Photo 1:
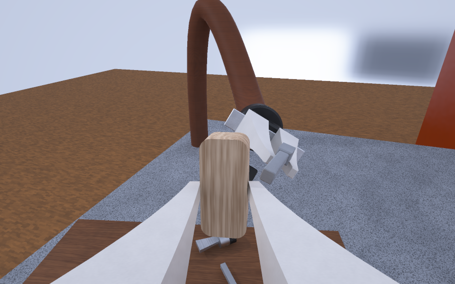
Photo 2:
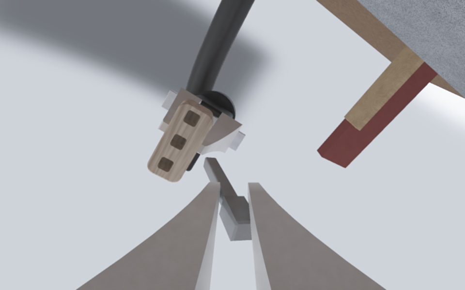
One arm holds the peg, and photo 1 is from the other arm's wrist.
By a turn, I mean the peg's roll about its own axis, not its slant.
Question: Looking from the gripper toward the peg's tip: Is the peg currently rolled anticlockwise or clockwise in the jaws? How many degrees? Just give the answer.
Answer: 14° clockwise
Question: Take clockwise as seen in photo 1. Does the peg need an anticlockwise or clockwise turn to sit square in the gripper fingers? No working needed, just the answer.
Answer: Clockwise
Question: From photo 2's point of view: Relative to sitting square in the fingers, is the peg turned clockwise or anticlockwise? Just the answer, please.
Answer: Clockwise
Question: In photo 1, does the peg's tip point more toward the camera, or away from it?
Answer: Toward
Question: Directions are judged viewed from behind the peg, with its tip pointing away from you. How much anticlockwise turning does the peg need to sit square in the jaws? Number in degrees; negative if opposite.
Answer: 14
